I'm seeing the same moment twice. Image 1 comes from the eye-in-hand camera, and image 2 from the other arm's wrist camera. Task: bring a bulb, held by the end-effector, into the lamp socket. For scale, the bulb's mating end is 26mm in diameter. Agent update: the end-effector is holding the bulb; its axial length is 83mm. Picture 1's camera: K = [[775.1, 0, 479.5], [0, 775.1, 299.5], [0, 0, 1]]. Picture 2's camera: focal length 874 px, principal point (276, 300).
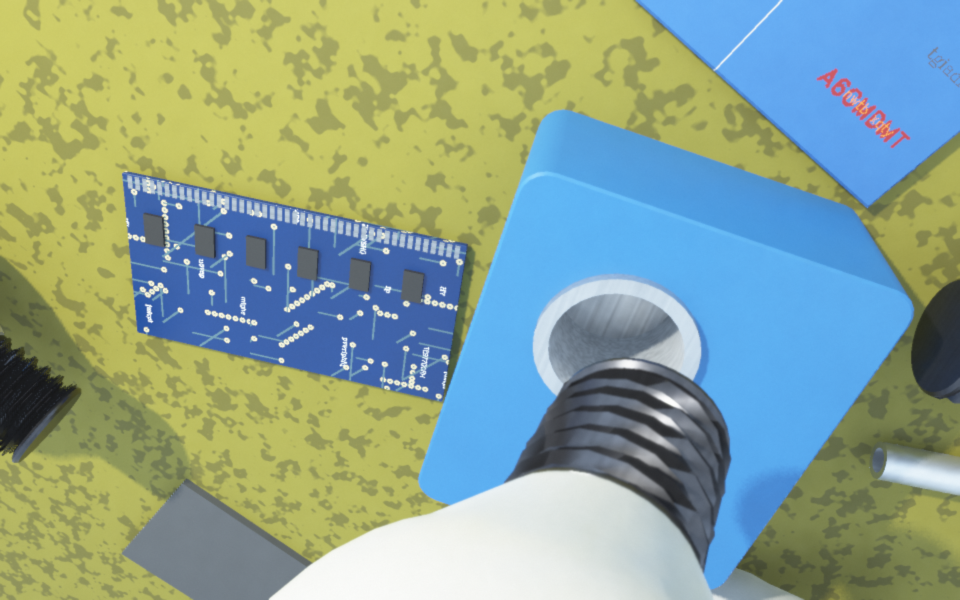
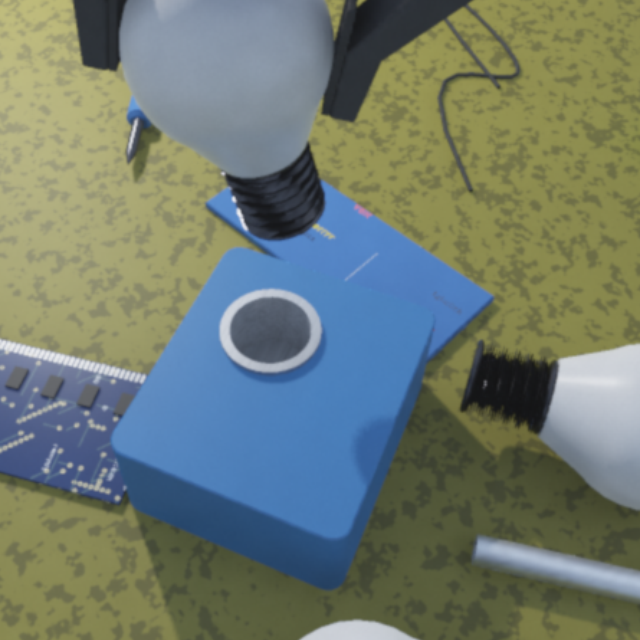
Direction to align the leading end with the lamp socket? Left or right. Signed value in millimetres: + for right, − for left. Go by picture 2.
-5.0
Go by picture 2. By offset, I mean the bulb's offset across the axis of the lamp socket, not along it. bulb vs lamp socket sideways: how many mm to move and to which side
5.0 mm, left
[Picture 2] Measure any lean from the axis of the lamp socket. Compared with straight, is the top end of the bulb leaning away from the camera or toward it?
Away
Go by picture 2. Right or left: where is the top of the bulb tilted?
left
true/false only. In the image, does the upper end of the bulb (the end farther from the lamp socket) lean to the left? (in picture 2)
true
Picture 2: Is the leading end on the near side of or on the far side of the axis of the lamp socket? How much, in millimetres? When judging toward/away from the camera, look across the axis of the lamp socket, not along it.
far side, 13.3 mm
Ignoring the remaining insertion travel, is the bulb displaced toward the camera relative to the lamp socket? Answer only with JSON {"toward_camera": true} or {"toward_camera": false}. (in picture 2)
{"toward_camera": false}
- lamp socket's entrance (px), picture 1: (615, 352)
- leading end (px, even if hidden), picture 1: (640, 430)
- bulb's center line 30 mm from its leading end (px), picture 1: (577, 587)
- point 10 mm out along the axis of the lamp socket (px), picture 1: (614, 381)
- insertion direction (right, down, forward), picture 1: [0.17, -0.49, 0.85]
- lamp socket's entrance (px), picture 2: (270, 329)
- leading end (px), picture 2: (284, 210)
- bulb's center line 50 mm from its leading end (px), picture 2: (236, 71)
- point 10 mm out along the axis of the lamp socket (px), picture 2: (269, 310)
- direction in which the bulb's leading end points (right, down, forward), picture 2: [0.25, 0.62, 0.74]
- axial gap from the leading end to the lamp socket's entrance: 40.7 mm
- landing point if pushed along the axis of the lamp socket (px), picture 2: (285, 296)
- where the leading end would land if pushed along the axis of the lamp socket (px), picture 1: (637, 292)
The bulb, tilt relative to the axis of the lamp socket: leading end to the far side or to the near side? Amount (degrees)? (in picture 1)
far side, 2°
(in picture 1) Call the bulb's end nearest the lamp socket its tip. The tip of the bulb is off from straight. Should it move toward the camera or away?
toward
